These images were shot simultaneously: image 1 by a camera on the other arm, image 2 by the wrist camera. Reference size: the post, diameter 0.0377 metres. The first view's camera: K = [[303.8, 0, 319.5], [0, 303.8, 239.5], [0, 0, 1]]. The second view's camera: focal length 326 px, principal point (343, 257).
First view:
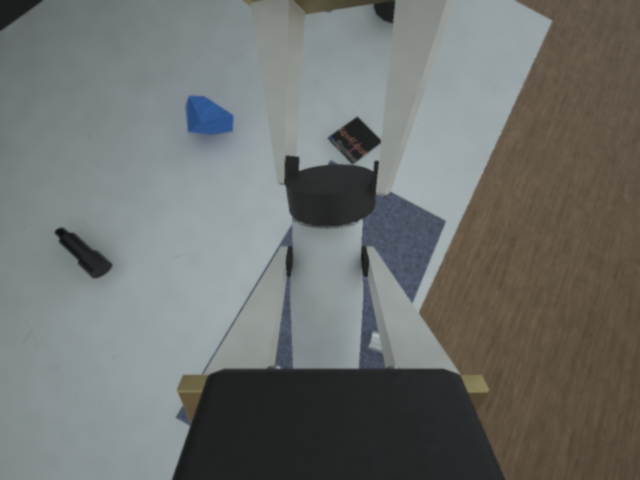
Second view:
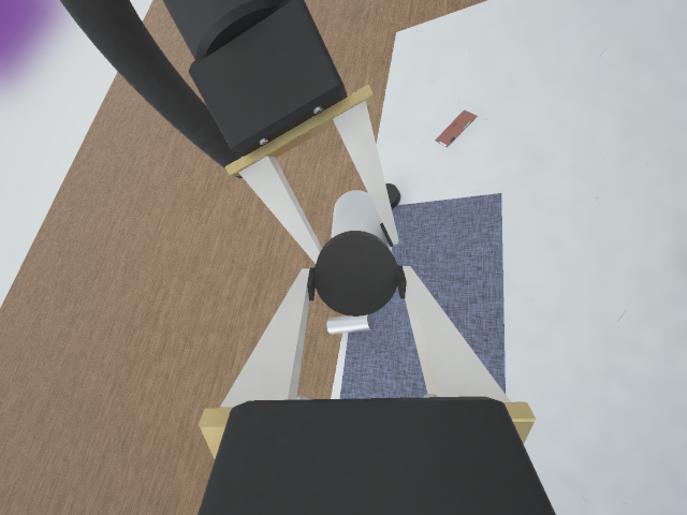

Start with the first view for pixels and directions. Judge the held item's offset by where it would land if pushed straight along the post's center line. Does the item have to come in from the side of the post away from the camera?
No
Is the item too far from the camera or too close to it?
Too close to the camera, by 8.7 mm.
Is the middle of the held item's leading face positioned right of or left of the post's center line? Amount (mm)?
2.4 mm right
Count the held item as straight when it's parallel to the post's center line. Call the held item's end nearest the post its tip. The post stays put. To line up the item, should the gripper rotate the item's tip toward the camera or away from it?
Rotate the tip 9° toward the camera.
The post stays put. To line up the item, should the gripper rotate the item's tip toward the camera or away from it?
Rotate the tip 9° toward the camera.
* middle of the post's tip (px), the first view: (327, 215)
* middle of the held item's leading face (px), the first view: (331, 206)
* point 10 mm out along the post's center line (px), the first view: (327, 197)
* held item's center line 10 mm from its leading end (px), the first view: (330, 187)
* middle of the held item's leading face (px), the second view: (355, 269)
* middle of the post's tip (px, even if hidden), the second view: (364, 274)
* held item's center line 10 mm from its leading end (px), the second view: (355, 274)
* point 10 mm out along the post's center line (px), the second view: (365, 282)
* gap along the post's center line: 7.6 mm
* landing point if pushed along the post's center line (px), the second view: (354, 263)
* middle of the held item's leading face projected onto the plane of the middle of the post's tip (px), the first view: (331, 220)
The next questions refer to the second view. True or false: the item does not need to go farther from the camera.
False
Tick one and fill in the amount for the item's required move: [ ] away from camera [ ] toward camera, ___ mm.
Away from camera, 7.5 mm
